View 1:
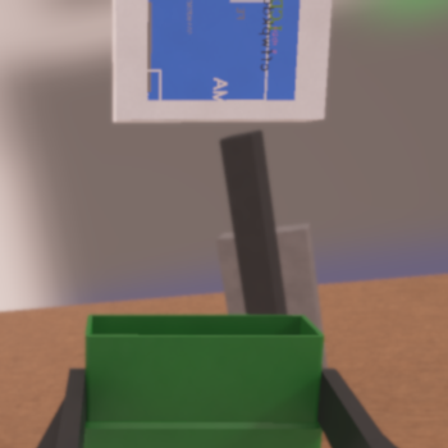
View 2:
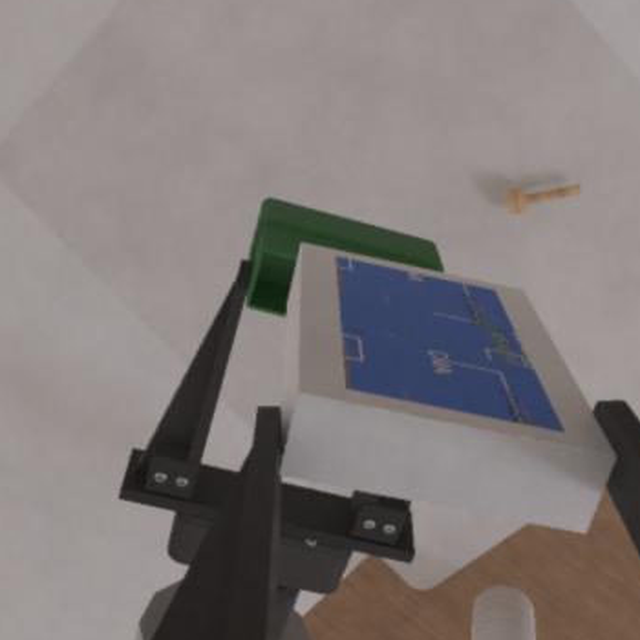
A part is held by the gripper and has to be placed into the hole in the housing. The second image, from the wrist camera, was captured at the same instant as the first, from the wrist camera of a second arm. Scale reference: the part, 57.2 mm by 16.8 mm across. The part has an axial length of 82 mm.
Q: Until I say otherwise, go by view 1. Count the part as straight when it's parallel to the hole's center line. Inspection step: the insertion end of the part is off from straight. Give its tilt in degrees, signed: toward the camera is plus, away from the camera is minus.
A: 1.7°

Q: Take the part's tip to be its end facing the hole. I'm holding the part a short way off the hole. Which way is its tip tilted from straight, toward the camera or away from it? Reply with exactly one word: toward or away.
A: toward

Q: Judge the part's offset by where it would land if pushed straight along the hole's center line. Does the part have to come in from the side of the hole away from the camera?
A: Yes

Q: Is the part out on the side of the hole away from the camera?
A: Yes

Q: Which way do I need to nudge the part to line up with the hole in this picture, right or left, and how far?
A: Left, 1.9 mm

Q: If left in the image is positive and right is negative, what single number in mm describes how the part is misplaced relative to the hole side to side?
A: -1.9 mm

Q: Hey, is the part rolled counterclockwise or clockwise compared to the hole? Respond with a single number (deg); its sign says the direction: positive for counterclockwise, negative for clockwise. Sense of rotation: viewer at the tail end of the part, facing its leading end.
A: 2.9

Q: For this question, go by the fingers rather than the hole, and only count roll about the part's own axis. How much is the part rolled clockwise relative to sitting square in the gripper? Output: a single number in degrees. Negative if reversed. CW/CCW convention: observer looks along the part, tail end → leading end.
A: 13.7

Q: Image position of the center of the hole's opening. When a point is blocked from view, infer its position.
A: (200, 324)

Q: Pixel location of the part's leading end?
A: (214, 120)

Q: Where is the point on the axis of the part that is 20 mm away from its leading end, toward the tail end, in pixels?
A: (216, 46)

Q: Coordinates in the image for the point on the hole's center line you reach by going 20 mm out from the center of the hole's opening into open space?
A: (203, 251)

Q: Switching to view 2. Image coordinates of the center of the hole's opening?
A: (347, 302)

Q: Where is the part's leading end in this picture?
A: (405, 297)

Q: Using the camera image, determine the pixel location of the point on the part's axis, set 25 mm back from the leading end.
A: (415, 336)

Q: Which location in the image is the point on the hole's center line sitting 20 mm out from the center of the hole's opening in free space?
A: (349, 329)

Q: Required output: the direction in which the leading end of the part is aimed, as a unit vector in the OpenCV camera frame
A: [-0.01, -0.42, 0.91]

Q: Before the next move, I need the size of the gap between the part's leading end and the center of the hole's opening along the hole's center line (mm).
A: 52.8

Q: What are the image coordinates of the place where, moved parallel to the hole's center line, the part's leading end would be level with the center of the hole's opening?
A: (389, 228)

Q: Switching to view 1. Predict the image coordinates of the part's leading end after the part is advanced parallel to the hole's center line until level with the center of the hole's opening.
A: (208, 300)

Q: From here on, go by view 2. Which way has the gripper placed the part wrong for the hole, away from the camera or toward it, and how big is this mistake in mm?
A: Toward the camera, 21.9 mm.

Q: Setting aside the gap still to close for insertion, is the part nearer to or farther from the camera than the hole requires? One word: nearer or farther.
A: nearer
